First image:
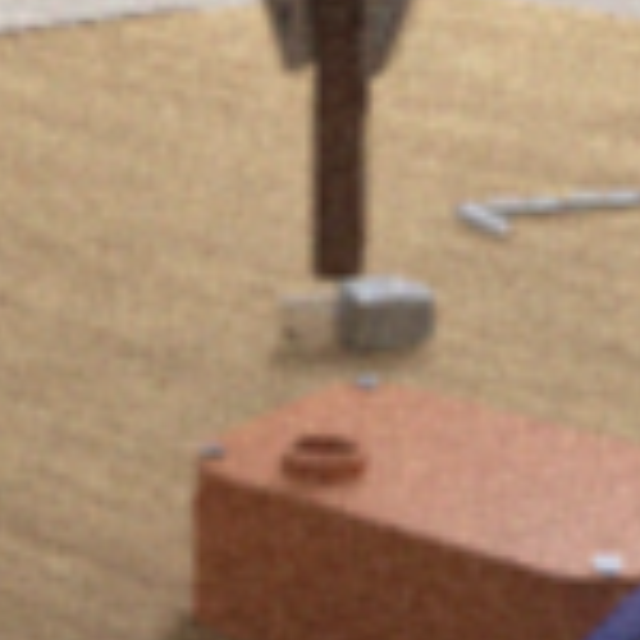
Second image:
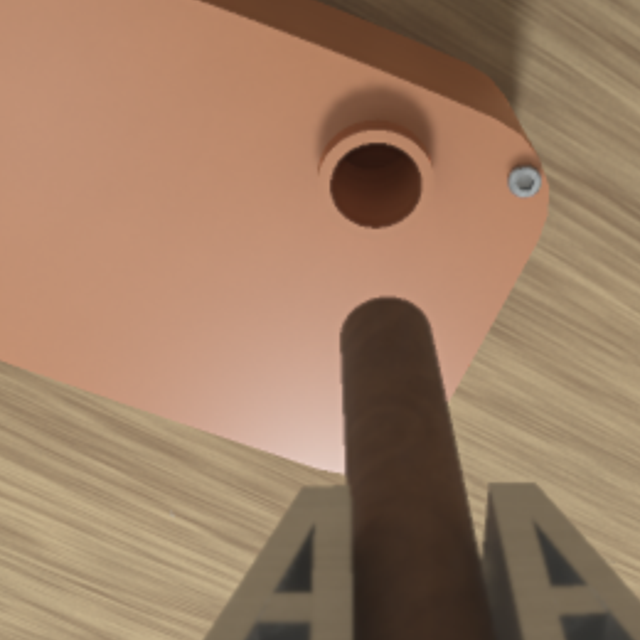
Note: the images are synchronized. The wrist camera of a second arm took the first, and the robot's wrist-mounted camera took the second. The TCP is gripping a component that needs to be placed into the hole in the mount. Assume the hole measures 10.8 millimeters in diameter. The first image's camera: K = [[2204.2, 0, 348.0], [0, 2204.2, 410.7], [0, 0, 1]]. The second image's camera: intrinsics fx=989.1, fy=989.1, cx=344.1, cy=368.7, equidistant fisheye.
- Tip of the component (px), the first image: (337, 275)
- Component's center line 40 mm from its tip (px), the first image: (342, 18)
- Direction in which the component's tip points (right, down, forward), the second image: [-0.02, -0.49, 0.87]
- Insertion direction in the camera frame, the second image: [-0.01, -0.53, 0.85]
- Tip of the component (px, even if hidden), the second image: (385, 335)
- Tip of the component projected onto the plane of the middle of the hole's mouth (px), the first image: (330, 436)
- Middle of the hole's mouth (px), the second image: (376, 186)
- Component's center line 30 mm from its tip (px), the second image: (411, 536)
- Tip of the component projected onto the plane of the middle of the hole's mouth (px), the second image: (376, 224)
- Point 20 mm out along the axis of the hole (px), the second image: (383, 259)
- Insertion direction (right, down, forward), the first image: [-0.05, 0.94, 0.33]
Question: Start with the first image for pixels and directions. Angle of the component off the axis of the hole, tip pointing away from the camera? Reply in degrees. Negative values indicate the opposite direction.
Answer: 2
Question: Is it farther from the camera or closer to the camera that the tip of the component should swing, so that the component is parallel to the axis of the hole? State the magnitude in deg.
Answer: Closer, 2°
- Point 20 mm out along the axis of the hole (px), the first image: (329, 324)
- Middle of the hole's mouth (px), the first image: (324, 446)
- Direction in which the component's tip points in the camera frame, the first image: [-0.02, 0.93, 0.36]
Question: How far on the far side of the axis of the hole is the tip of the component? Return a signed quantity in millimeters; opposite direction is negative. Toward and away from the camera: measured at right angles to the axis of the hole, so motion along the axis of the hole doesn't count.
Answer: 4.8
